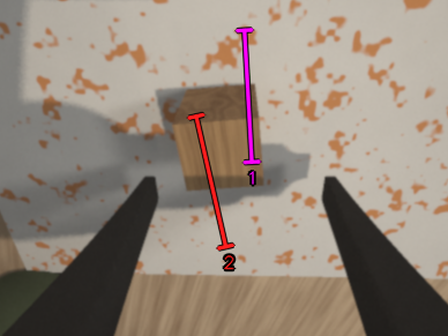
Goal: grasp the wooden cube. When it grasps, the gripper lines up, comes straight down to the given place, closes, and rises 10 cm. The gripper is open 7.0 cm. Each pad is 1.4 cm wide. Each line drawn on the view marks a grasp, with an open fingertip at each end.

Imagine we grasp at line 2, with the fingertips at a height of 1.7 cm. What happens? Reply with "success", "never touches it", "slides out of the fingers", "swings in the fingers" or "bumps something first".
bumps something first
